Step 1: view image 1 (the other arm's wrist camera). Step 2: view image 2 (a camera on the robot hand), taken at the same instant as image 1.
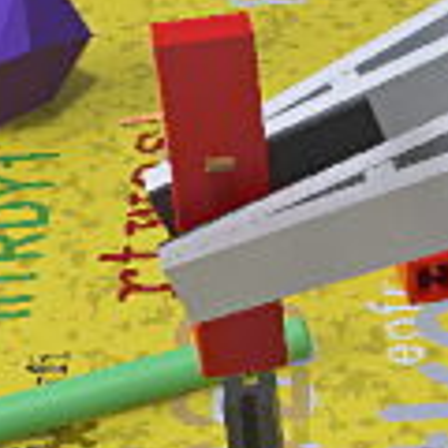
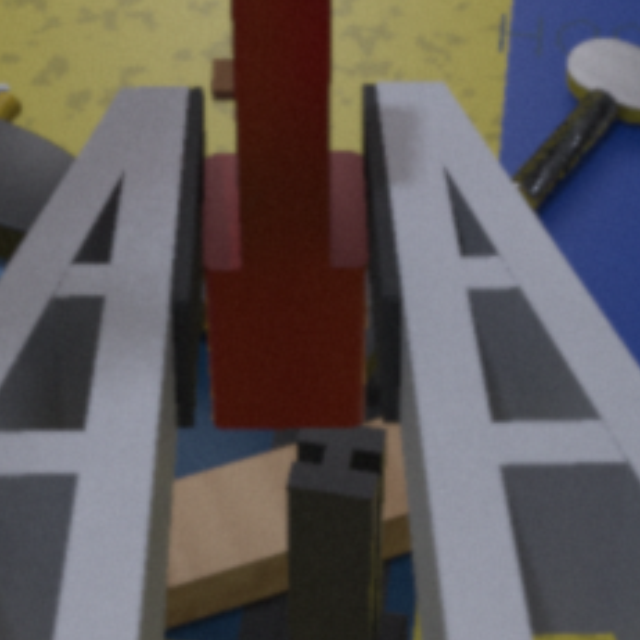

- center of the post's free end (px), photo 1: (249, 389)
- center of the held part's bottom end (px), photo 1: (240, 349)
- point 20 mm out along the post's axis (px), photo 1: (234, 259)
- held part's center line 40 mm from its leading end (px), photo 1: (205, 58)
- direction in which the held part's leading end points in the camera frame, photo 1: [0.03, 0.79, 0.61]
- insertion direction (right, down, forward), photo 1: [0.03, 0.79, 0.61]
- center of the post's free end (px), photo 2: (337, 456)
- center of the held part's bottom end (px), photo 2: (287, 372)
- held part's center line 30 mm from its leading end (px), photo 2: (282, 60)
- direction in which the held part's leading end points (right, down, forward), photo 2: [0.00, 0.72, 0.69]
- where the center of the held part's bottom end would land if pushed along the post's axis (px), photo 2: (289, 449)
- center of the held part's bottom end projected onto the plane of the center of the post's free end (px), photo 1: (247, 407)
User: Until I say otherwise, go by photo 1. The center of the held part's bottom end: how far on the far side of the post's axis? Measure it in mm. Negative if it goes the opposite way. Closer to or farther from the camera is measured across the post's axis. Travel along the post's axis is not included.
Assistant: -3.7
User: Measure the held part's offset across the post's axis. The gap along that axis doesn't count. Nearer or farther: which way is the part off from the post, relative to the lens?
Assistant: Nearer
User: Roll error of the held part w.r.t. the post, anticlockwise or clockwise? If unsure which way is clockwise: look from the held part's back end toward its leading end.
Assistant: anticlockwise
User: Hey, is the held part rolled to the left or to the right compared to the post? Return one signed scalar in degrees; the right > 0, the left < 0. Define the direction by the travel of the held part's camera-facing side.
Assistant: 11.9
